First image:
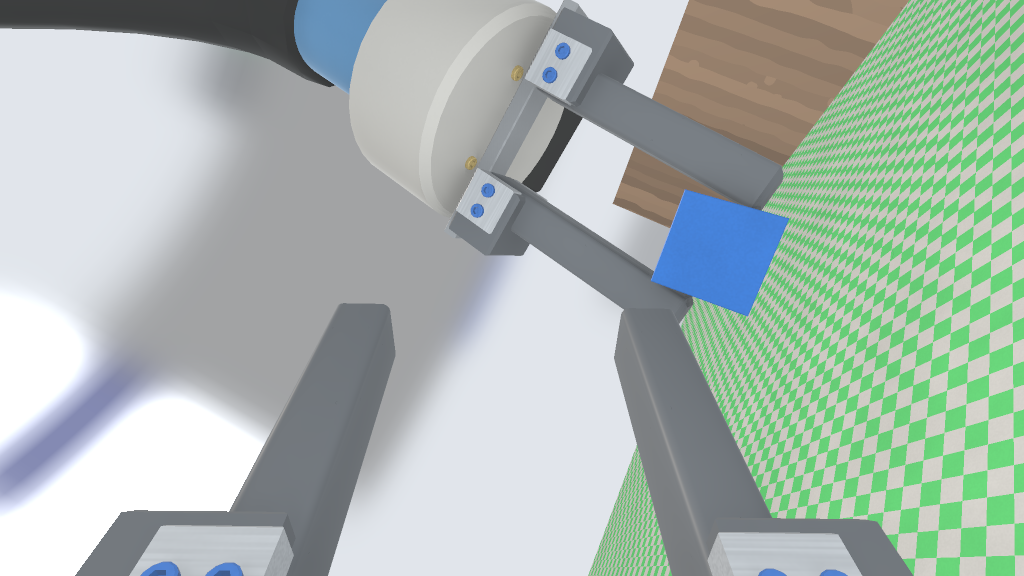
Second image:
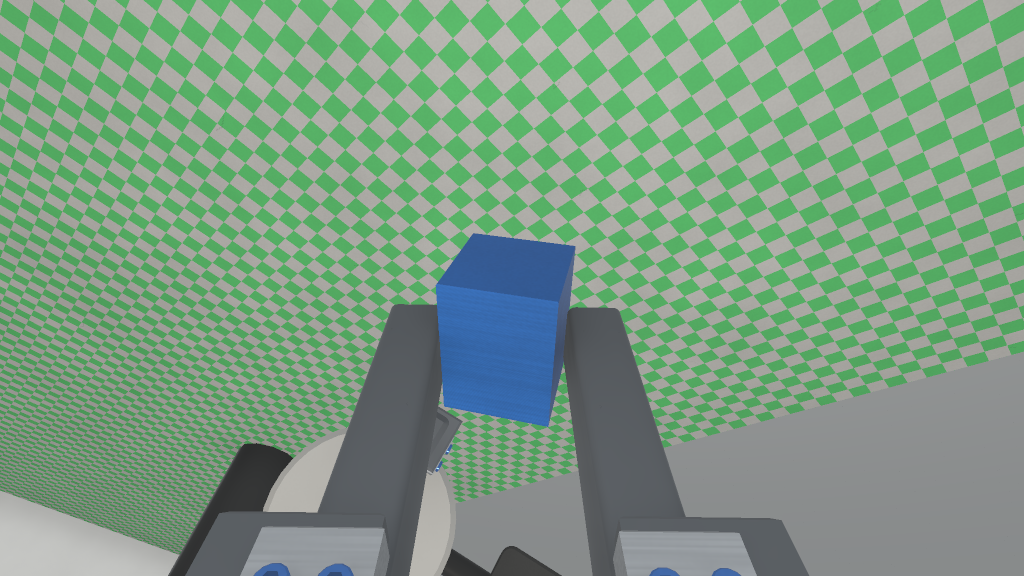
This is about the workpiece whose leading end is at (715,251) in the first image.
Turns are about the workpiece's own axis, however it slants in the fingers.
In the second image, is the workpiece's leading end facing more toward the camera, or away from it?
Away
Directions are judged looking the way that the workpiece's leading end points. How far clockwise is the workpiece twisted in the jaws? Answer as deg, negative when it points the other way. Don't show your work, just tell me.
14
